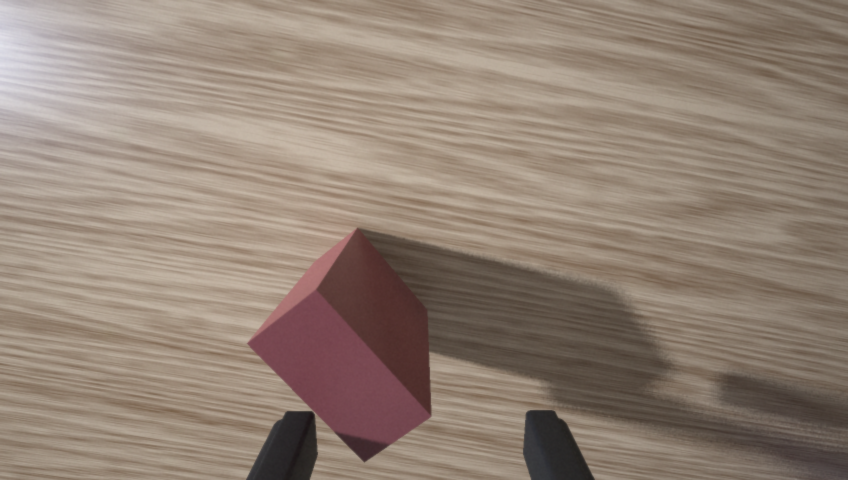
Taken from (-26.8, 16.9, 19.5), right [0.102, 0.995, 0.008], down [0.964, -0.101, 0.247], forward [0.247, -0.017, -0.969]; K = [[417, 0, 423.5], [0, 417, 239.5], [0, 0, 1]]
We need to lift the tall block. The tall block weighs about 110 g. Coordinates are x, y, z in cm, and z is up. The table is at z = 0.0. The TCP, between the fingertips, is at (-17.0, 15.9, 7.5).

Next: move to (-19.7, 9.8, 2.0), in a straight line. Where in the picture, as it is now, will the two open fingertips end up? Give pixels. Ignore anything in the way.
(201, 312) and (357, 311)

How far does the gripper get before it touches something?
About 4.3 cm
